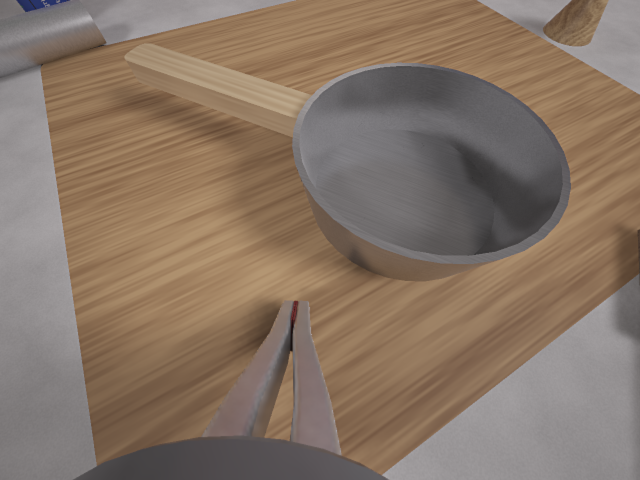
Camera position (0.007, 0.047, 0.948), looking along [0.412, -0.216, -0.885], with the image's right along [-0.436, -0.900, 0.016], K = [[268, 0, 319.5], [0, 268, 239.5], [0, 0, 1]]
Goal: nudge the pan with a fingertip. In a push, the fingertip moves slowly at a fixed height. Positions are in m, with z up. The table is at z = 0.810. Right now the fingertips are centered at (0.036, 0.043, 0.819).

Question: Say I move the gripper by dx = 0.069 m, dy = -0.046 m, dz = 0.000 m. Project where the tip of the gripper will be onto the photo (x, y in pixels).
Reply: (319, 180)

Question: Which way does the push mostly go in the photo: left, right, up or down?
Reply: up

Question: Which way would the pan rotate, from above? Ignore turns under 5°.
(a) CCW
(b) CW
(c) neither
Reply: b

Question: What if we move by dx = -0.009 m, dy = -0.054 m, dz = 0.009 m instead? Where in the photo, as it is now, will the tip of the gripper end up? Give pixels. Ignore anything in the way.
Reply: (406, 278)

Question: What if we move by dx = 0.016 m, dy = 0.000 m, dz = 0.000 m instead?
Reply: (283, 286)
